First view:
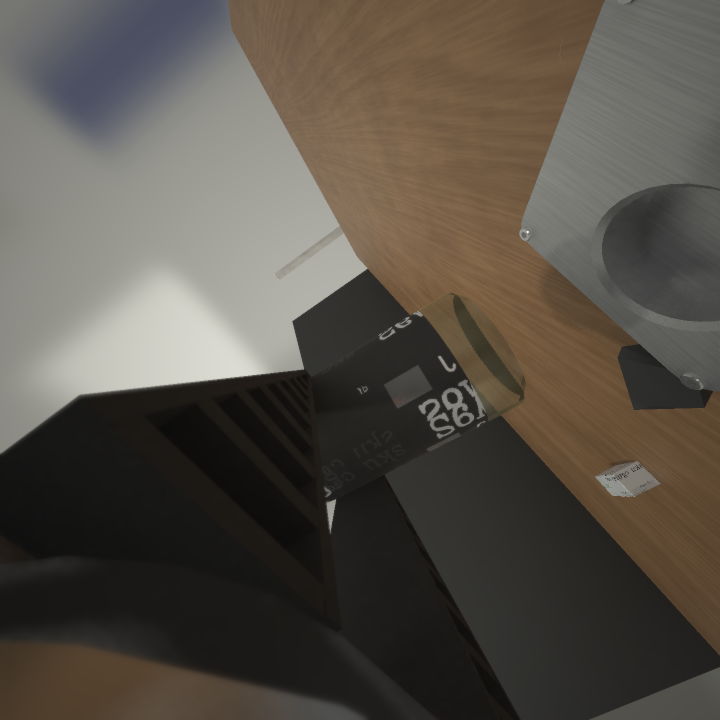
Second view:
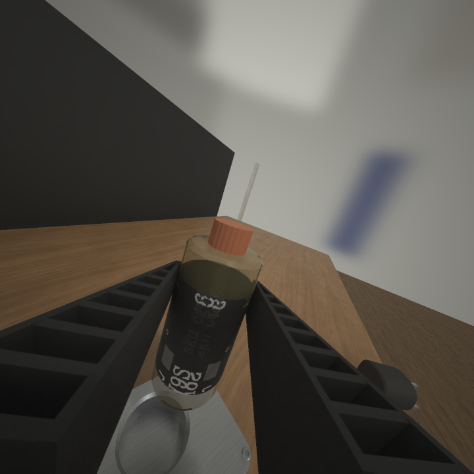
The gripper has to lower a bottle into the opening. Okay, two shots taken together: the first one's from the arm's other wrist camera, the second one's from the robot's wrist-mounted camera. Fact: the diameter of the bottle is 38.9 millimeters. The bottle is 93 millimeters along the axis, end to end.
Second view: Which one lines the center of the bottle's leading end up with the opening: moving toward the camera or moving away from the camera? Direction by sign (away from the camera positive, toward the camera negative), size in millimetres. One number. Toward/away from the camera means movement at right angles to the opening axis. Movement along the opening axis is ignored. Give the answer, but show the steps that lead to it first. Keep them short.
The second view: leading end at [186, 373], opening at [155, 429]
The first view: leading end at [485, 344], opening at [666, 265]
Let g be the gap along the axis, d the offset away from the second view's camera, and s the offset to the right in the second view
s ≈ 8.4 mm
In the second view it looks 22.9 mm out along the axis: 0.42 g + 0.91 d - 0.05 s = 22.9
In the first view it looks 37.2 mm out along the axis: 0.75 g + 0.53 d - 0.39 s = 37.2
Solving: g = 53.2 mm, d = 1.1 mm
=> -1.1

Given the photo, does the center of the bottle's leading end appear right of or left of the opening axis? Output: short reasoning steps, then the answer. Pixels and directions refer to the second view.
Leading end at [186, 373], opening at [155, 429]
Gap along the axis ≈ 53.6 mm
Pushed straight in, it lands at [168, 430]
Its miss has a component of 12.6 px right
Scale that way ≈ 1.51 px/mm
Offset = 12.6 / 1.51 = 8.3 mm
=> right

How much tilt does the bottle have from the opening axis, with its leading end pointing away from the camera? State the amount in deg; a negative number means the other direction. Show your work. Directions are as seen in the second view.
If it were straight, the bottle would be seen about 35° from end-on
It's seen about 39° from end-on
Its tail end leans 39 - 35 = 4° away from the camera, so its leading end points toward the camera
=> -4
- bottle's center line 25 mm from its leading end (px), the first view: [412, 385]
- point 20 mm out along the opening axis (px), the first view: [599, 305]
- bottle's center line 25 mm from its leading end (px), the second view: [197, 339]
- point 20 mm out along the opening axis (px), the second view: [161, 409]
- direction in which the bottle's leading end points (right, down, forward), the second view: [-0.30, 0.93, 0.21]
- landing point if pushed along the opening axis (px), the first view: [657, 238]
